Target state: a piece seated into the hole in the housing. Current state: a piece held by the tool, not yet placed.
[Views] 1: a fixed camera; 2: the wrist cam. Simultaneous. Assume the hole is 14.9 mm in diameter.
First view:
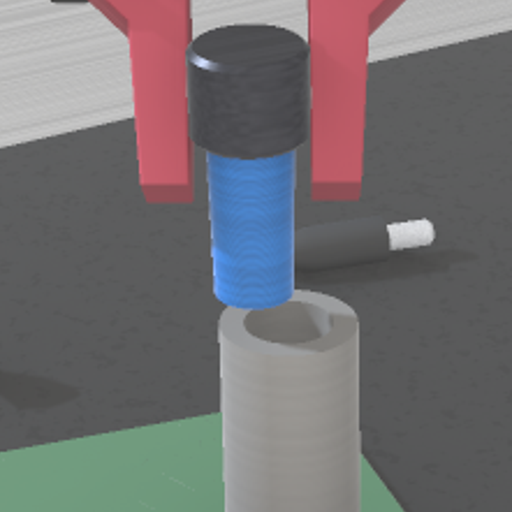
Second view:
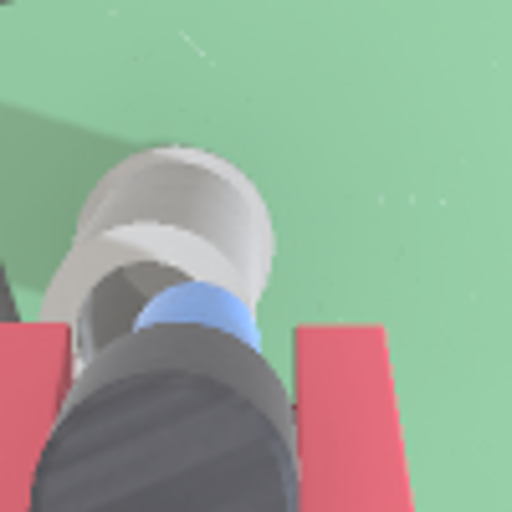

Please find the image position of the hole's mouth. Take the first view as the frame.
(288, 322)

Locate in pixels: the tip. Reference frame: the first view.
(254, 290)

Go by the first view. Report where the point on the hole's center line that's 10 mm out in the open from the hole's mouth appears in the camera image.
(287, 268)

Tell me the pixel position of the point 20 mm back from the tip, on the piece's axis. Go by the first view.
(251, 180)

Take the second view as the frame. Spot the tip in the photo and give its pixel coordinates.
(195, 346)

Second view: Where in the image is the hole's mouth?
(146, 332)

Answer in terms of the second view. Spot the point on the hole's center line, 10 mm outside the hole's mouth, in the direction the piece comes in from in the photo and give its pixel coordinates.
(138, 358)

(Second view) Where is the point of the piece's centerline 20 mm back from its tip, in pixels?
(183, 408)

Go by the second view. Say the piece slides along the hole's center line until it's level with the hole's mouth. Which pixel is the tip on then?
(198, 330)

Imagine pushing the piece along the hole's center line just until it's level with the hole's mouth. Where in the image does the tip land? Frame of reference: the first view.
(255, 322)

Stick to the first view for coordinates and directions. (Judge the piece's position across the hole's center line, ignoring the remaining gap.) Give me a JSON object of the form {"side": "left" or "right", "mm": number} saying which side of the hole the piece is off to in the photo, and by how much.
{"side": "left", "mm": 5.5}

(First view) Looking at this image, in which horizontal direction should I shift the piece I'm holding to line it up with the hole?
To the right.

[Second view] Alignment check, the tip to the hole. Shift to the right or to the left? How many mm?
Left, 5.3 mm

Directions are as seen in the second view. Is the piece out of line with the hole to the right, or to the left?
right
